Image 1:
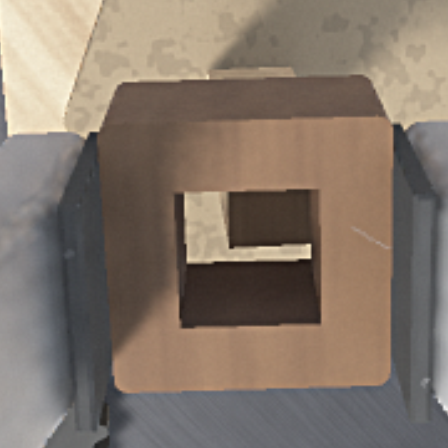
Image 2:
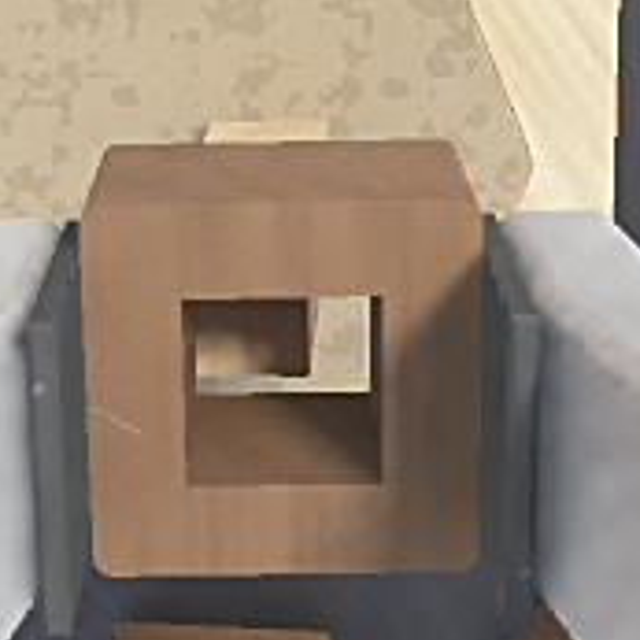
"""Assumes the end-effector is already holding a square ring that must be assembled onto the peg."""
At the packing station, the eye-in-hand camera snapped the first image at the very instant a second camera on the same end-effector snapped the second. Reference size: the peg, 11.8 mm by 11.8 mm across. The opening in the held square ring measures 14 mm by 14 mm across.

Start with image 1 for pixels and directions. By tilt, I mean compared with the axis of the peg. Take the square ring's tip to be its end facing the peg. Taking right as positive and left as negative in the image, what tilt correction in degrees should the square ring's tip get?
-4°
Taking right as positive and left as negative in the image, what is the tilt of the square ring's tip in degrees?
4°
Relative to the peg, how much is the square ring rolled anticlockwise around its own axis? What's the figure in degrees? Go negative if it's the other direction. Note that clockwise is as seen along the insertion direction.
0
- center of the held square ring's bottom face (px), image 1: (247, 201)
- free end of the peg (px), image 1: (280, 196)
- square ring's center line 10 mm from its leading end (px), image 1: (247, 230)
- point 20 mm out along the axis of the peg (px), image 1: (300, 255)
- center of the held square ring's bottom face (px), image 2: (281, 310)
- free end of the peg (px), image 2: (235, 307)
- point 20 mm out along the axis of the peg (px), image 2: (211, 393)
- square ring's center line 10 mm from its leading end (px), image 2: (282, 350)
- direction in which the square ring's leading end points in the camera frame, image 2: [0.01, -0.26, 0.97]
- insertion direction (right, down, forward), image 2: [0.07, -0.26, 0.96]
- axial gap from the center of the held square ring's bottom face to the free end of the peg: 1.1 mm
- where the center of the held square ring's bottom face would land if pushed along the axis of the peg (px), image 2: (282, 305)
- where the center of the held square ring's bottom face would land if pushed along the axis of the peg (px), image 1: (246, 198)
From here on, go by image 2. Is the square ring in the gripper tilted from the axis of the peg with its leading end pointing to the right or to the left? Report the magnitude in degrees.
4° left
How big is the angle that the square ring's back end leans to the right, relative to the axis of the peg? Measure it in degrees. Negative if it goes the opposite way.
4
